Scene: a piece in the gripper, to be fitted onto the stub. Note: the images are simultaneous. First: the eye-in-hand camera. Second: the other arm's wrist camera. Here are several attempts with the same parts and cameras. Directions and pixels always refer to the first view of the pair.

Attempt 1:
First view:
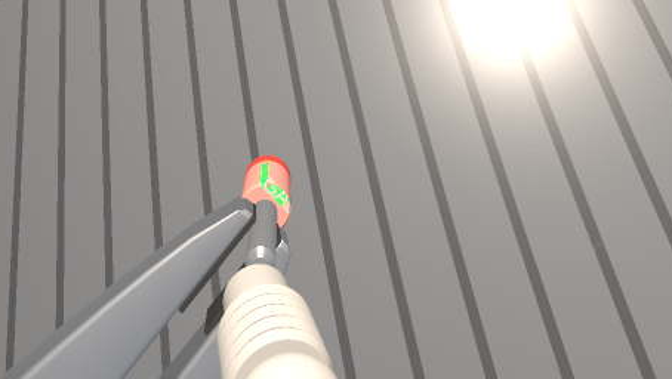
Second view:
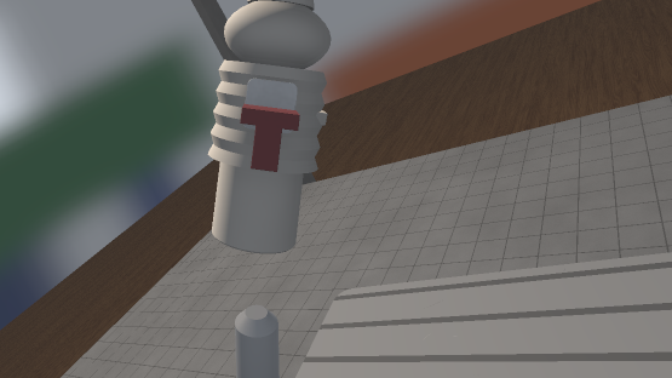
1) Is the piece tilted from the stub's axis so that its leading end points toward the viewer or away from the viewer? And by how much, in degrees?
Away, 1.2°

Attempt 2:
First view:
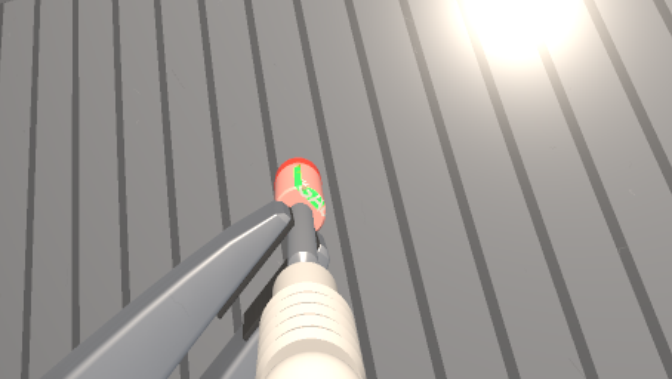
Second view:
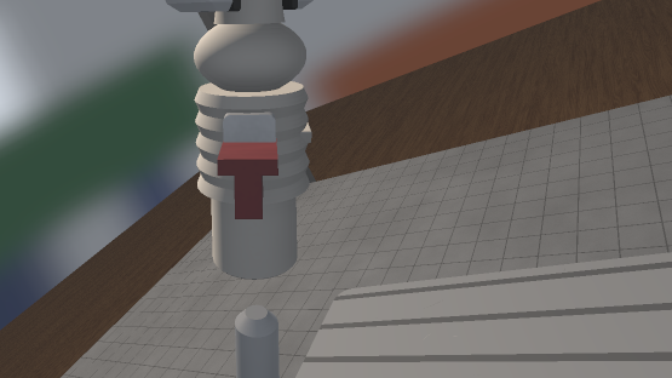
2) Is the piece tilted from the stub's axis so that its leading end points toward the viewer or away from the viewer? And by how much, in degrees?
0.0°

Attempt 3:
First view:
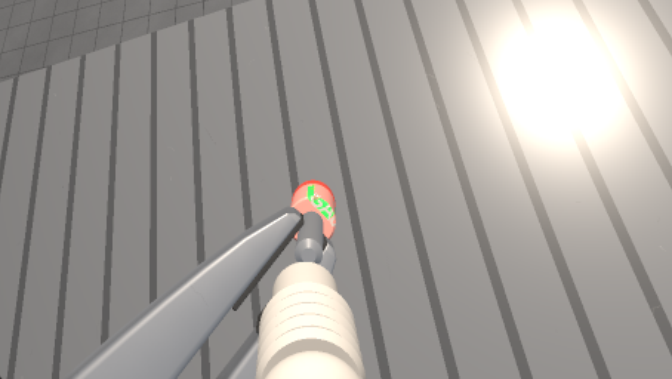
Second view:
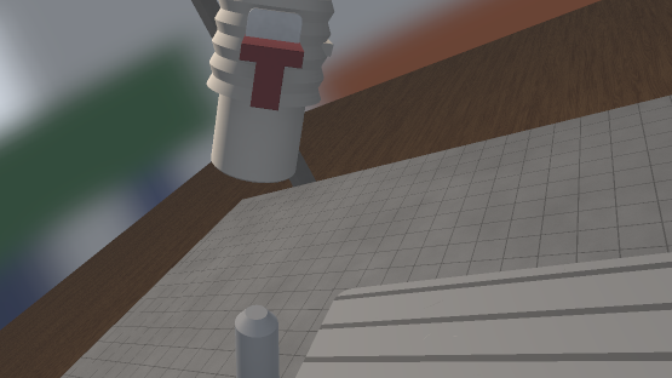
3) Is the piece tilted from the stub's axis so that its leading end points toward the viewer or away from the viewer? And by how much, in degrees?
Toward, 8.4°
